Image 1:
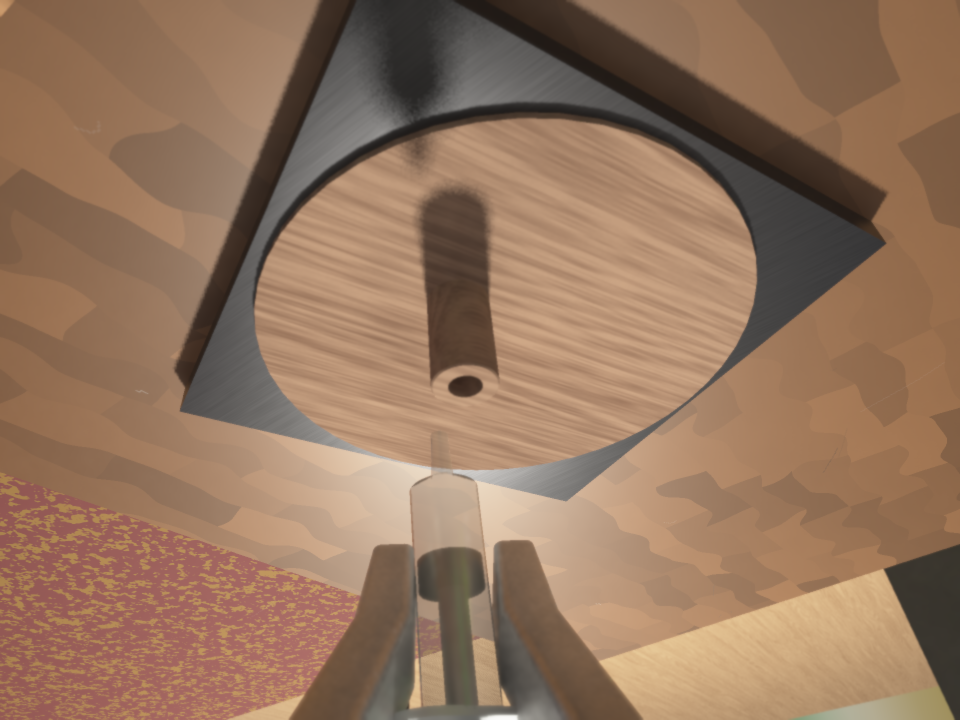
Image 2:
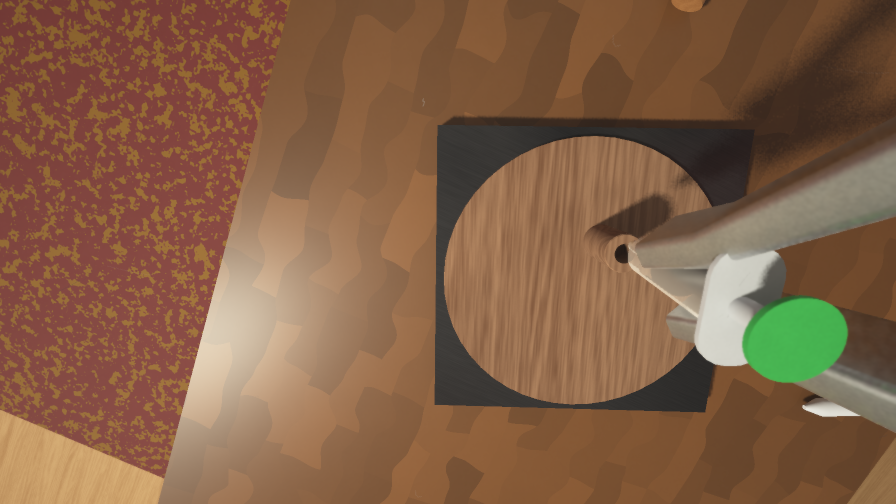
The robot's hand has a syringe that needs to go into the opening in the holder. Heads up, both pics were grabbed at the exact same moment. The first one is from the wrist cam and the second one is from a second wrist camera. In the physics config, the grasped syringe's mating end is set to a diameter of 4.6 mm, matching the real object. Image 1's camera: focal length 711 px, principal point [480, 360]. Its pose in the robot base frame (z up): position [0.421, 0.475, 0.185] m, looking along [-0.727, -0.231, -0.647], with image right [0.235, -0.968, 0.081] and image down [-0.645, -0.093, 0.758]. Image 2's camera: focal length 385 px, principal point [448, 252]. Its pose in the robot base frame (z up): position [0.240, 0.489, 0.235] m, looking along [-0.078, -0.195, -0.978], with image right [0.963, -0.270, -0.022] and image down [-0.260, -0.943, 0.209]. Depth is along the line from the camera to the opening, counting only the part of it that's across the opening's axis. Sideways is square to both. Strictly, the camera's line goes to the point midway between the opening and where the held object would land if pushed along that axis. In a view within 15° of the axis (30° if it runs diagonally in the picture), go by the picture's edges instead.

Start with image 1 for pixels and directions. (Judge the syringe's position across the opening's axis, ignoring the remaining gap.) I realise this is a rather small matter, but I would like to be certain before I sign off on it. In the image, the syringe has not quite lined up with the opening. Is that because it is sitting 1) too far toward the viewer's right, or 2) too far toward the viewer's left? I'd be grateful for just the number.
2
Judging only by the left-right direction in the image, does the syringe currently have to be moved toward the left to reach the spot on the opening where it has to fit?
No
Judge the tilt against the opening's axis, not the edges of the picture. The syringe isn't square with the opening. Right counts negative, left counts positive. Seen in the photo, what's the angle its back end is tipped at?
-2°
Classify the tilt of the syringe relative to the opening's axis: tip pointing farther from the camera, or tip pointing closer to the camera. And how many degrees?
closer, 3 degrees
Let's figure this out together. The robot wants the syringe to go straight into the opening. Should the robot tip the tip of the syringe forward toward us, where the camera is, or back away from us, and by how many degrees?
Back away from us, 3 degrees.
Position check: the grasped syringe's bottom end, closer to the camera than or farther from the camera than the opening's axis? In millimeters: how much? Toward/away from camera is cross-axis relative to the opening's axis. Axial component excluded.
0 mm
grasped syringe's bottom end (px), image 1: [439, 435]
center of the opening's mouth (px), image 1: [465, 386]
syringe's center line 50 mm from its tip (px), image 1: [459, 677]
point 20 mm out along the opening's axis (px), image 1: [471, 460]
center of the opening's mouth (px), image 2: [624, 253]
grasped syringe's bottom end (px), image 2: [633, 245]
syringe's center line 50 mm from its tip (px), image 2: [718, 295]
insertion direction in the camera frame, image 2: [0.02, -0.21, 0.98]
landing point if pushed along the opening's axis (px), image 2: [618, 239]
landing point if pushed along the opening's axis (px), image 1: [436, 387]
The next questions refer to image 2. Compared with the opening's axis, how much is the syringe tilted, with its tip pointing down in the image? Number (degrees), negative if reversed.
-3
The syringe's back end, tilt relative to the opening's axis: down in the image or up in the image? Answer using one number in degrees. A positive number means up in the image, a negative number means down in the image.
-3
